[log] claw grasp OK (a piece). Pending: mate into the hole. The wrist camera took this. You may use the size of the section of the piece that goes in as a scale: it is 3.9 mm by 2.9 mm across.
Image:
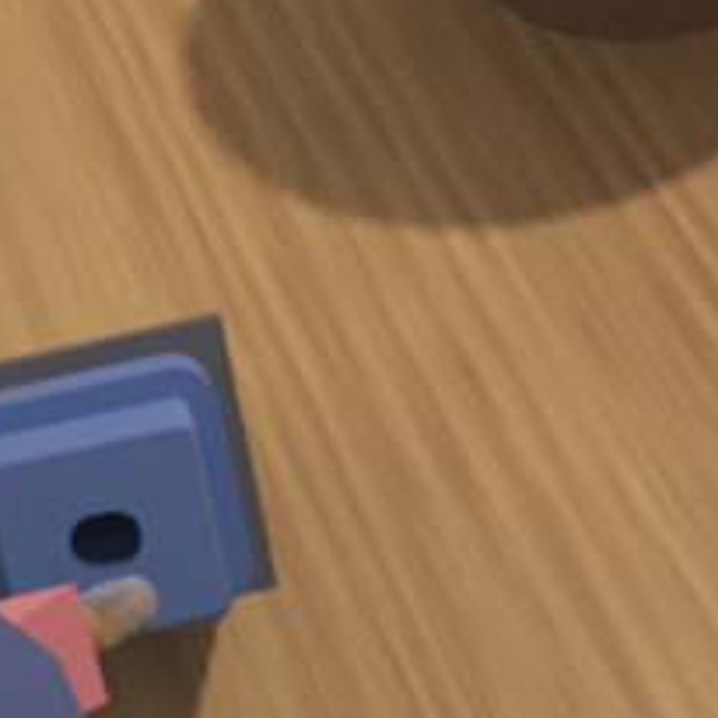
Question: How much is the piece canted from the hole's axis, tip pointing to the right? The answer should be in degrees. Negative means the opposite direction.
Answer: 19
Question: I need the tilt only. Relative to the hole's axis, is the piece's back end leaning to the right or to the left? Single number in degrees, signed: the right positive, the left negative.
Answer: -19
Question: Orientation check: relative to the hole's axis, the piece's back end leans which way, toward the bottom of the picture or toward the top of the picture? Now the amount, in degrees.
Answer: 2° down
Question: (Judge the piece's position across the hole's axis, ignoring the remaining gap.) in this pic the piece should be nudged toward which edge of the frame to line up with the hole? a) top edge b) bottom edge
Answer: a
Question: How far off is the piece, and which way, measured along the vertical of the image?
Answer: 1.0 mm toward the bottom
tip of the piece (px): [124, 602]
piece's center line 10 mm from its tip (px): [62, 639]
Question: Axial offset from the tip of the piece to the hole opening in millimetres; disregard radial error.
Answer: Hard to tell from nearly end-on: about 3 to 19 mm. A side view would settle it.
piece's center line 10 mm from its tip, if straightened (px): [125, 635]
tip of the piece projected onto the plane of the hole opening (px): [122, 556]
